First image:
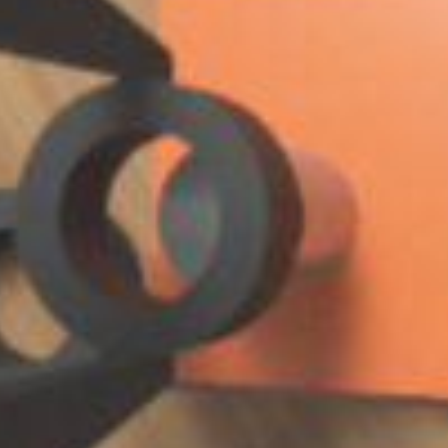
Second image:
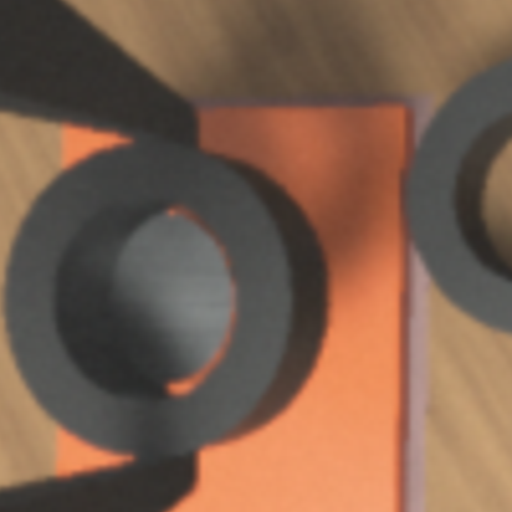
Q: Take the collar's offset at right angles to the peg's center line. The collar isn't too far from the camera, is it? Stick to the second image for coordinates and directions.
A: No, it isn't.

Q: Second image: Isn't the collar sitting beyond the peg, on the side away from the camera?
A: No
